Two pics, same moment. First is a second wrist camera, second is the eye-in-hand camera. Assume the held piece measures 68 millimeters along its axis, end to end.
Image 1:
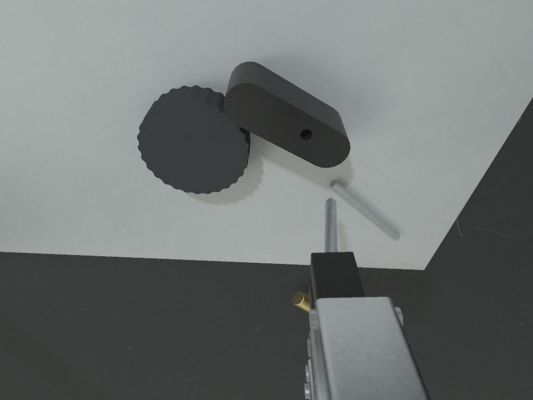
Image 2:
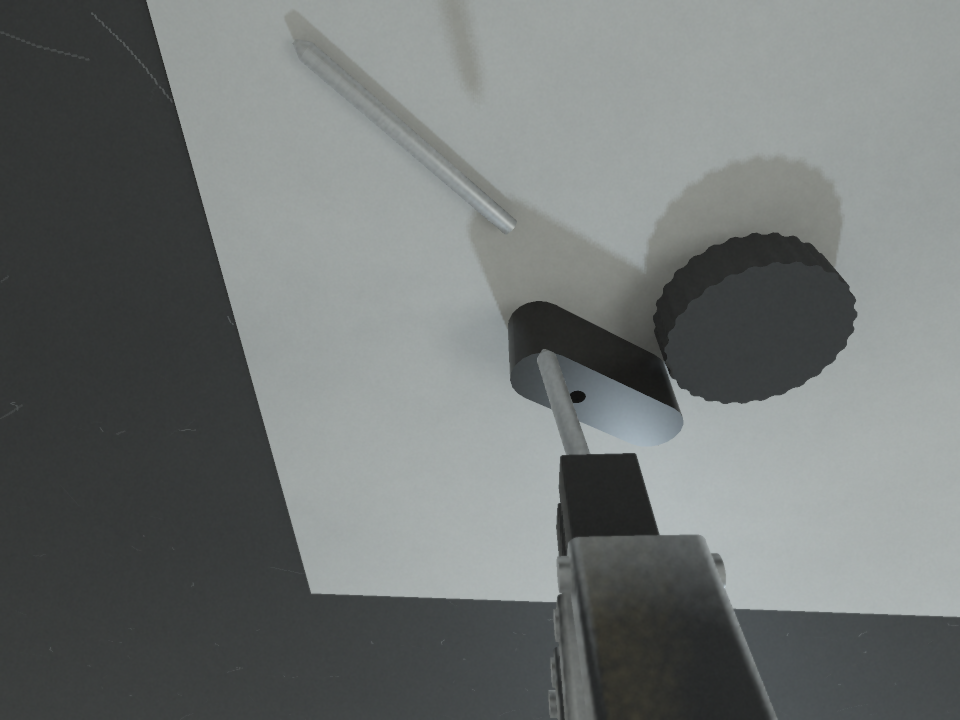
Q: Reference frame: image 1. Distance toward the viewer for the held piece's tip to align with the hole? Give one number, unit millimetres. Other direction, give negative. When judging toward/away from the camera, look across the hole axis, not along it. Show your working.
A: Image 1: tip at (330, 198), hole at (306, 134)
Image 2: tip at (544, 350), hole at (576, 397)
Let g be the gap along the axis, d the offset away from image 1's camera, and s the offset to the right in image 1
s ≈ 5.1 mm
In image 1 it looks 30.3 mm out along the axis: 0.51 g + 0.86 d - 0.03 s = 30.3
In image 2 it looks -12.7 mm out along the axis: 0.72 g - 0.7 d + 0.03 s = -12.7
Solving: g = 10.5 mm, d = 29.2 mm
=> 29.2

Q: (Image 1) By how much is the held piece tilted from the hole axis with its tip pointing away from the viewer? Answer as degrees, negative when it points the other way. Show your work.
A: If it were straight, the held piece would be seen about 42° from end-on
It's seen about 39° from end-on
Its rear end leans 42 - 39 = 3° toward the viewer, so its tip points away from the viewer
=> 3
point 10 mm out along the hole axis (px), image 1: (308, 147)
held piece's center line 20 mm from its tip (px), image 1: (330, 229)
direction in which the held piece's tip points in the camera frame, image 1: [0.15, -0.63, 0.76]
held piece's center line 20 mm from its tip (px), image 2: (563, 409)
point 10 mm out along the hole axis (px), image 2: (581, 422)
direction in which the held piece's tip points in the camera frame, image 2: [-0.14, -0.67, 0.73]
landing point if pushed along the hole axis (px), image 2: (541, 324)
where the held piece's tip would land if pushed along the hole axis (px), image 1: (327, 184)
